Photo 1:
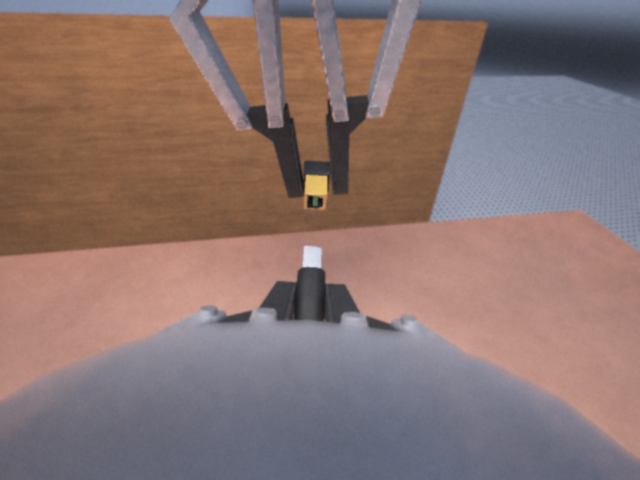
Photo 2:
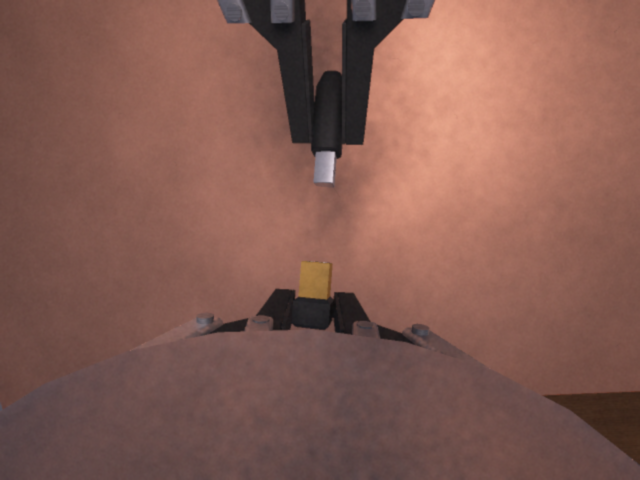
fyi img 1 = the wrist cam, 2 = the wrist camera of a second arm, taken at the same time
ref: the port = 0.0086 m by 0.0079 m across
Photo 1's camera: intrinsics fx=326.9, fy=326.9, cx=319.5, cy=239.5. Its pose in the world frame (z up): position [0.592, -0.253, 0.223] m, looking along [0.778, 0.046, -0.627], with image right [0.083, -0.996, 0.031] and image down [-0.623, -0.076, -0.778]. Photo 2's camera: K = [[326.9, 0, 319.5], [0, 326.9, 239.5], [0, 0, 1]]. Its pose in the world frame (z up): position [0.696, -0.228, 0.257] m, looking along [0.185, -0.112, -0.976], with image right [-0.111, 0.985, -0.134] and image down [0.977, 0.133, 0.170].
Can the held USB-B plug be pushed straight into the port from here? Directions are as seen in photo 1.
Yes. It's lined up and straight, so guide it straight in.

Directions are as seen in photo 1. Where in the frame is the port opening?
(315, 202)

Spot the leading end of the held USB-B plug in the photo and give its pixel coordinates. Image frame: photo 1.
(312, 251)

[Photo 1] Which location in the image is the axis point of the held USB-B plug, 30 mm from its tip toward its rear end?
(309, 316)

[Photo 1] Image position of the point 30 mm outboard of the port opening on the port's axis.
(312, 252)

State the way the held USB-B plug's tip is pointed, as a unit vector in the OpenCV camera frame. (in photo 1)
[0.03, -0.79, 0.61]

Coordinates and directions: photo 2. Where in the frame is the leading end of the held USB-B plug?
(323, 184)

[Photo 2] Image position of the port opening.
(317, 261)

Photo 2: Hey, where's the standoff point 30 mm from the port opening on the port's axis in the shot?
(323, 184)

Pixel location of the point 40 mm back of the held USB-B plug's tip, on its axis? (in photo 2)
(332, 84)

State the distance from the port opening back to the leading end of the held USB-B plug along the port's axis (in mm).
29.7 mm

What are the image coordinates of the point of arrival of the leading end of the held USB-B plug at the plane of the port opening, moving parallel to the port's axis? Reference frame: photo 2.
(317, 261)

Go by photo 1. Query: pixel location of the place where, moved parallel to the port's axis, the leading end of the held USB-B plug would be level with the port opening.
(315, 202)
